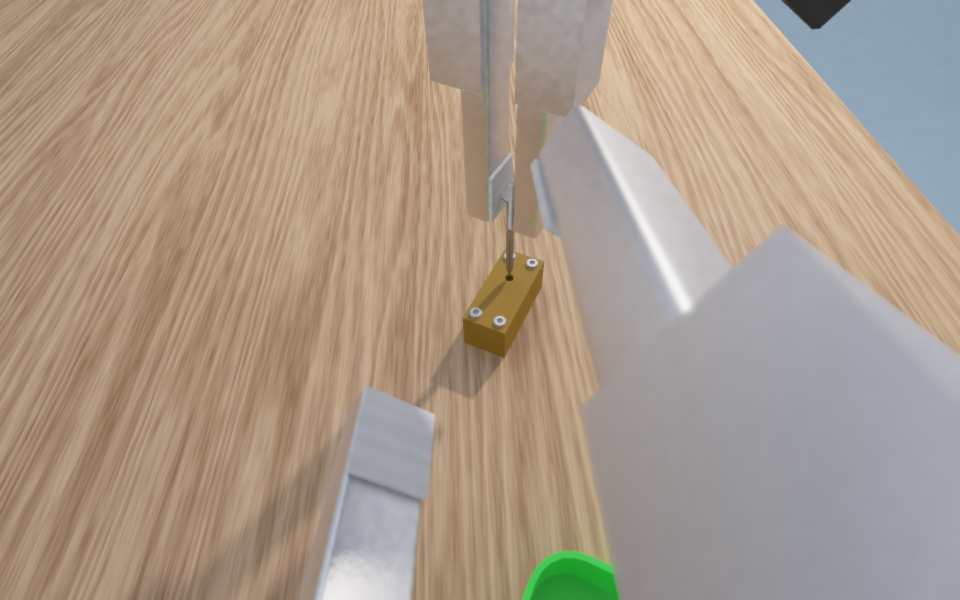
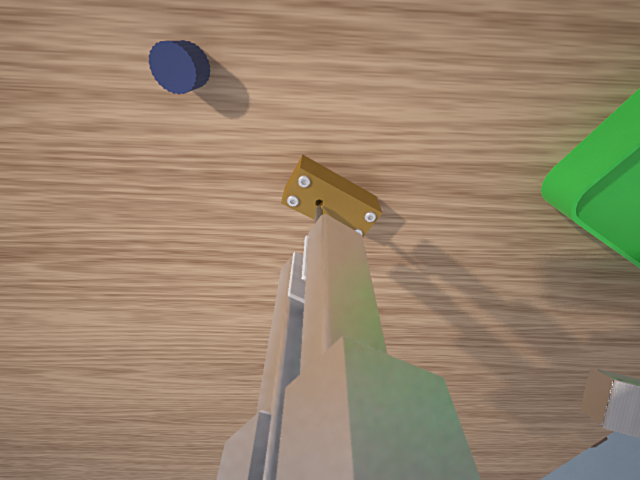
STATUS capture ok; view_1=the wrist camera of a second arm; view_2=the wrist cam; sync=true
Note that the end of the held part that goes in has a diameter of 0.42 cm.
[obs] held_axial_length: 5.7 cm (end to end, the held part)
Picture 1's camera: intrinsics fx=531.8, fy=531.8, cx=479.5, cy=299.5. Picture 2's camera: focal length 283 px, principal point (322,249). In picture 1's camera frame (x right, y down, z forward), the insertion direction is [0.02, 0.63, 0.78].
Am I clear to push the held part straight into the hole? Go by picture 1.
Yes. It's lined up and straight, so guide it straight in.
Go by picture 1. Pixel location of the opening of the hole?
(509,277)
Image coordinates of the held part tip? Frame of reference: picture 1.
(509,274)
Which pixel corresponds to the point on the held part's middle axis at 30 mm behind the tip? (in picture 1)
(510,236)
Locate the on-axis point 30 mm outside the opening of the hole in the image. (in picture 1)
(510,239)
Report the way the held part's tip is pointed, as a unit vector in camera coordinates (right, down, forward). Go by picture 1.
[0.03, 0.63, 0.78]
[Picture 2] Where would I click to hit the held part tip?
(319,205)
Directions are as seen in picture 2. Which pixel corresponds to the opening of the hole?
(319,203)
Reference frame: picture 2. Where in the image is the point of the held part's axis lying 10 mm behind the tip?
(319,213)
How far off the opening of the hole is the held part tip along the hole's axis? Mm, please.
2.3 mm
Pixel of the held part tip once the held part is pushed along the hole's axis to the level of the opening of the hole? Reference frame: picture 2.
(319,203)
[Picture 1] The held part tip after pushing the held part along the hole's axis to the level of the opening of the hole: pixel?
(509,277)
